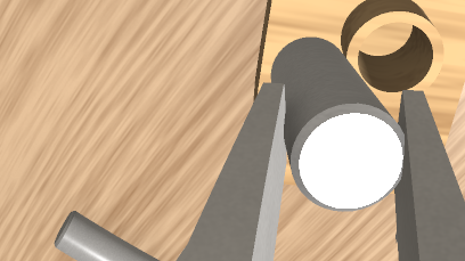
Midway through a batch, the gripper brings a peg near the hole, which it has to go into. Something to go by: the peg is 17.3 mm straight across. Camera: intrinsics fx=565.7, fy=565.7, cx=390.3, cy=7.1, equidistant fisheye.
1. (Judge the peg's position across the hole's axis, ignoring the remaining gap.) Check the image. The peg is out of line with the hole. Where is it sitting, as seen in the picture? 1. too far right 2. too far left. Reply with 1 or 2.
2
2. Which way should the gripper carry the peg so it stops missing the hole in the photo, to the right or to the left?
It should carry it to the right.
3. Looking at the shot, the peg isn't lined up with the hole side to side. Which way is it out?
Left
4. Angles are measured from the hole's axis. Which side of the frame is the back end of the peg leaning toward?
Right
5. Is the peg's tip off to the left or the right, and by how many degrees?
The left, 7°
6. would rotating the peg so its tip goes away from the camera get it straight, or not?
no
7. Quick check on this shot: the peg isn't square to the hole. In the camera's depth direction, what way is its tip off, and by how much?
Away from the camera, 8°
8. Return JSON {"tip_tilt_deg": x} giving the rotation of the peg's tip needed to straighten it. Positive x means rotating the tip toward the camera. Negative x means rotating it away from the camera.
{"tip_tilt_deg": 8}
